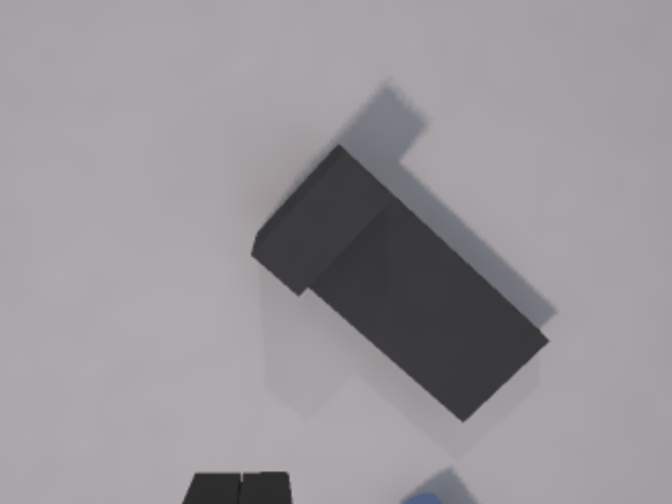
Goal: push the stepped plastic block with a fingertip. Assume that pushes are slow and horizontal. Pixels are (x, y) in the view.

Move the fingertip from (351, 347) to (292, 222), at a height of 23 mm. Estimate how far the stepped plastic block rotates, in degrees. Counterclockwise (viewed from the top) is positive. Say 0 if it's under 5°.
-27
